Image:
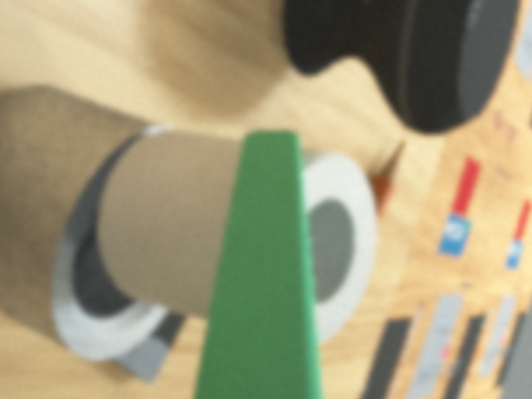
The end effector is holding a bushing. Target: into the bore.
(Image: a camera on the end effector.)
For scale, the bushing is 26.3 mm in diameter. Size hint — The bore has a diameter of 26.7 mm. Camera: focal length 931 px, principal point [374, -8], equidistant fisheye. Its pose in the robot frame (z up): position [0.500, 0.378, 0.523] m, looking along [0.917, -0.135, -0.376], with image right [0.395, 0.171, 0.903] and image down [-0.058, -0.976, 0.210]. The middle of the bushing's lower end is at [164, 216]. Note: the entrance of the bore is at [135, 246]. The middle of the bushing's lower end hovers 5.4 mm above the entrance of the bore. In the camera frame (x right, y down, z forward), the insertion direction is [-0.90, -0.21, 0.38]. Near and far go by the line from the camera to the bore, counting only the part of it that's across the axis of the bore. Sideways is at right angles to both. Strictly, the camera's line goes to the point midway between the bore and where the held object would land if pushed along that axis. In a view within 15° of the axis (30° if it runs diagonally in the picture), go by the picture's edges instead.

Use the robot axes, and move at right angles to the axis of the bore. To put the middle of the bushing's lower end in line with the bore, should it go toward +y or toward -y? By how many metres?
0.007 m -y
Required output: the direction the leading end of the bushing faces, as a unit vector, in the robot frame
[0.15, -0.20, -0.97]
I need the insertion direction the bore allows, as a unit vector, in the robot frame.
[0.00, 0.00, -1.00]
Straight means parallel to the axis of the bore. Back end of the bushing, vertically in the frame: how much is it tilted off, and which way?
6°, up
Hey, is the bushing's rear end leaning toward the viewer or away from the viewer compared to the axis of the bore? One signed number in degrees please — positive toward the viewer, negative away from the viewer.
+14
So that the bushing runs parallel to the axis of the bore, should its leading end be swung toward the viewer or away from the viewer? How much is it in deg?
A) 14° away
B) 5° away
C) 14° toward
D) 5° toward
C
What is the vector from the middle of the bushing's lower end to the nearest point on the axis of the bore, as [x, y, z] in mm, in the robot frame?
[0.9, -7.2, 0.0]
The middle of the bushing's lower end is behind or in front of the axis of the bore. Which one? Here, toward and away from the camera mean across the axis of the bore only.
In front
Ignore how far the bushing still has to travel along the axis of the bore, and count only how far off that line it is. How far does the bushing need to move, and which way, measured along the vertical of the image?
6 mm toward the bottom
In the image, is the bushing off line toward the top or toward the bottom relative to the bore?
Toward the top
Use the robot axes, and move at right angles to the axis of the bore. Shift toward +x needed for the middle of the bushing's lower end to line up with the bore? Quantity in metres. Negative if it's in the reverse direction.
+0.001
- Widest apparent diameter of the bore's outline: 169 px
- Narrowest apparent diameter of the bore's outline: 89 px
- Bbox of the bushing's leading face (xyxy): [98, 129, 222, 302]
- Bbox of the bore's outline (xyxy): [80, 165, 184, 324]
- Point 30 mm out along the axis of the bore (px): [305, 315]
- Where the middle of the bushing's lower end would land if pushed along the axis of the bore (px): [136, 205]
